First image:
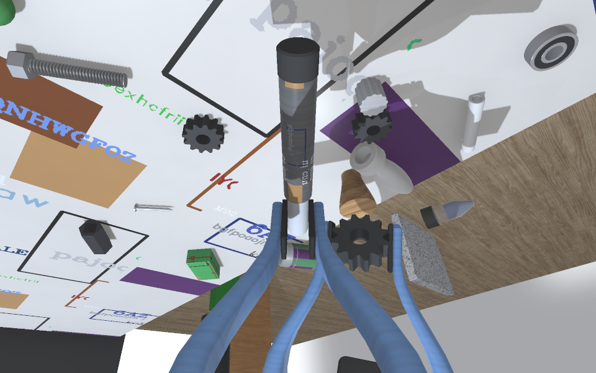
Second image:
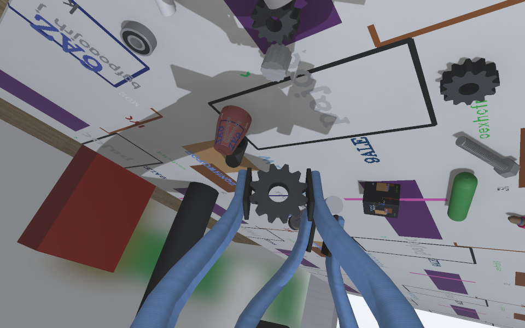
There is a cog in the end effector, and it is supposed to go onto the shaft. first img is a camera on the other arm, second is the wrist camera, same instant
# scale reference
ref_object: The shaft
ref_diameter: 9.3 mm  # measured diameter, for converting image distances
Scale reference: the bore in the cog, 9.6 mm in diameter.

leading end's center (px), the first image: (359, 235)
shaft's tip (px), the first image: (297, 227)
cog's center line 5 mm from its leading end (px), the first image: (359, 242)
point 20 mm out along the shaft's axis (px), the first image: (297, 250)
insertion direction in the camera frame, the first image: [0.00, -0.68, -0.73]
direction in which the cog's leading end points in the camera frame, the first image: [-0.16, -0.70, -0.69]
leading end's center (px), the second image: (278, 195)
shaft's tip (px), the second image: (334, 204)
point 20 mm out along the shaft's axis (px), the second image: (350, 197)
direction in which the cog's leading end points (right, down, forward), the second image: [0.05, 0.30, 0.95]
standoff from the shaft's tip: 2.4 mm
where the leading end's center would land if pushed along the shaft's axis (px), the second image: (277, 196)
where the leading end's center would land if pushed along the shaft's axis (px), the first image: (360, 232)

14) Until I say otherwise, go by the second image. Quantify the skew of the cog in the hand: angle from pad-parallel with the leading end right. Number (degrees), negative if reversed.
0

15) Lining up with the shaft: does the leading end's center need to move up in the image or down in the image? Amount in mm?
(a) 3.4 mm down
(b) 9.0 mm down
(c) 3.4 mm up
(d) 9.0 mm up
a

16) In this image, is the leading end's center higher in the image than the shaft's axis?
yes

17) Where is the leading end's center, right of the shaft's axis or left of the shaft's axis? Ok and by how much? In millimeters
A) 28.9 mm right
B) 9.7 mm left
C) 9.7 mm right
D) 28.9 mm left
D
